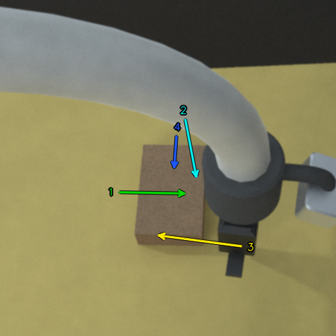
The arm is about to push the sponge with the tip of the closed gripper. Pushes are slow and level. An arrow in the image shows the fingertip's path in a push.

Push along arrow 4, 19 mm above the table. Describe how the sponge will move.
It slides along with almost no turn.
